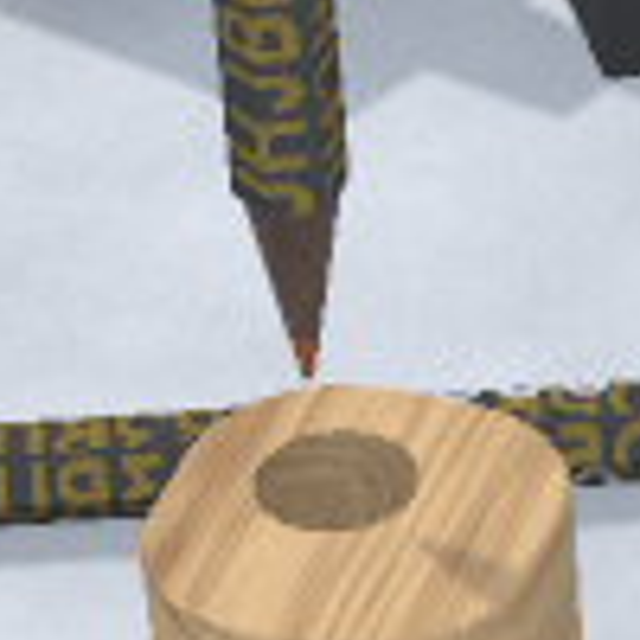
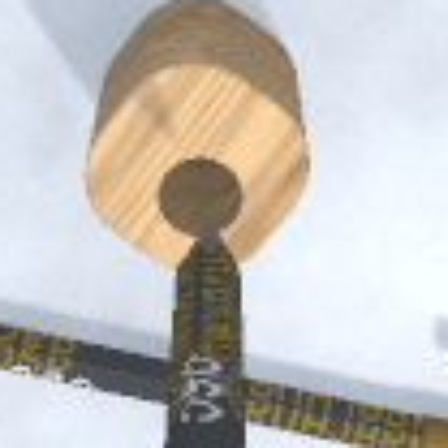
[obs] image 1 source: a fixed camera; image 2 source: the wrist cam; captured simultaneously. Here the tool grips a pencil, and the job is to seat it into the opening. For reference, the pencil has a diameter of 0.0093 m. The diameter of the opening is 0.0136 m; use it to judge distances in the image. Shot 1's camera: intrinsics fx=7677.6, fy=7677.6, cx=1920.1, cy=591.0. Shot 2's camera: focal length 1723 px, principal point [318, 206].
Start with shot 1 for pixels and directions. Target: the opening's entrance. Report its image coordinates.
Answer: [336, 480]

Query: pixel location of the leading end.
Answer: [308, 376]

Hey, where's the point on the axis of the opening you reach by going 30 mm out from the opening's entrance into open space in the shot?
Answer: [308, 185]

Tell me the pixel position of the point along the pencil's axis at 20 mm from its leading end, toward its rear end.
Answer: [290, 176]

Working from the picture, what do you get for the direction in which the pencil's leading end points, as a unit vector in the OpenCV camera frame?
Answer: [-0.06, 0.77, 0.63]

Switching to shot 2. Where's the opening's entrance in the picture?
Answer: [200, 197]

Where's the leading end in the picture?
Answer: [209, 222]

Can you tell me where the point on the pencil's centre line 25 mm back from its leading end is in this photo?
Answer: [208, 288]

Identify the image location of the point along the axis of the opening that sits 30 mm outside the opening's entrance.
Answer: [198, 272]

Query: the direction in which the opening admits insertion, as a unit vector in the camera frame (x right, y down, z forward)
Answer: [-0.06, -0.36, 0.93]

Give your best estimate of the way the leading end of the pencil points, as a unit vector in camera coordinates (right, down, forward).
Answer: [-0.05, -0.36, 0.93]

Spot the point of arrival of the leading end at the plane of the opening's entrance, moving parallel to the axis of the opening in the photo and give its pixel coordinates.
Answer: [210, 196]

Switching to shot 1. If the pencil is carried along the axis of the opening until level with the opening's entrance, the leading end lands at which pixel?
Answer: [319, 486]

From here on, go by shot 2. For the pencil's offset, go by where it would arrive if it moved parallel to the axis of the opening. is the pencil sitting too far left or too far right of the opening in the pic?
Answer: too far right

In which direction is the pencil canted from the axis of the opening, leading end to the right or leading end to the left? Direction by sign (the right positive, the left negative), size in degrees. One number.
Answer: 0

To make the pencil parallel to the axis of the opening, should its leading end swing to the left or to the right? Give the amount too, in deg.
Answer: 0 deg
